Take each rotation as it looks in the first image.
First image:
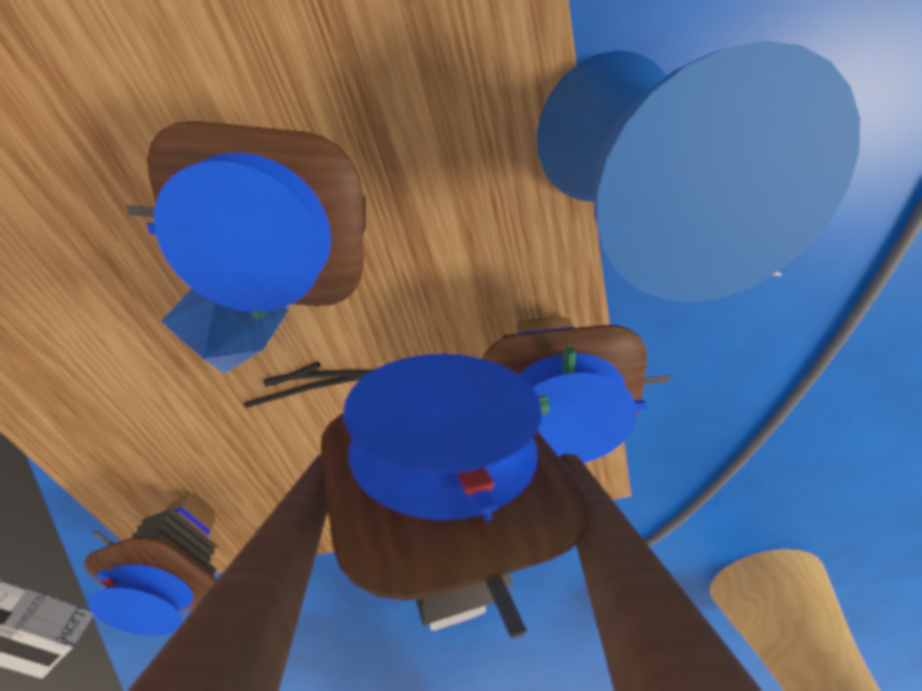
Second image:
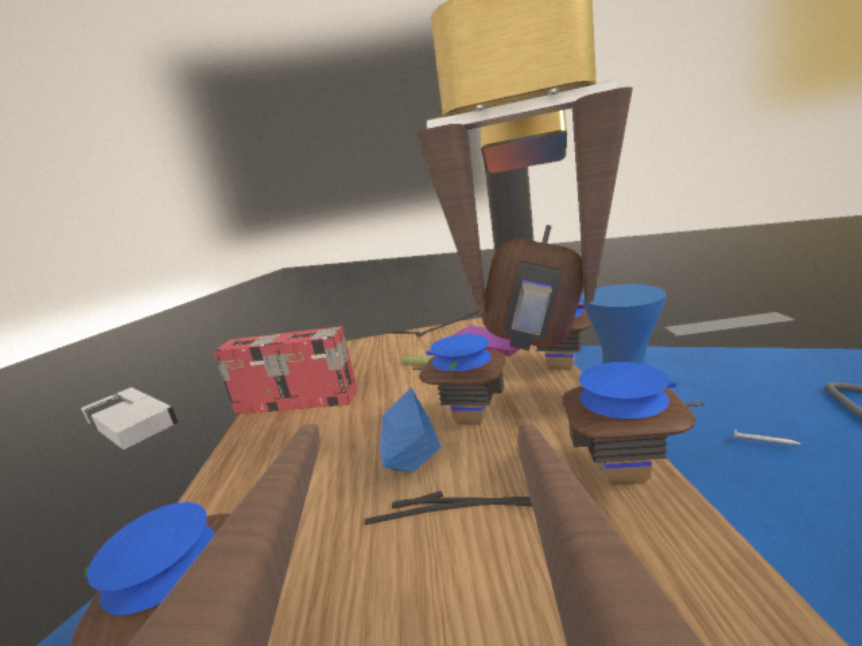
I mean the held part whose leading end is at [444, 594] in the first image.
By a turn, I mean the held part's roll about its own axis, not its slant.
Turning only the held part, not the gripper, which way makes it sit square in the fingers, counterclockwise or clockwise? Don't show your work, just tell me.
Clockwise
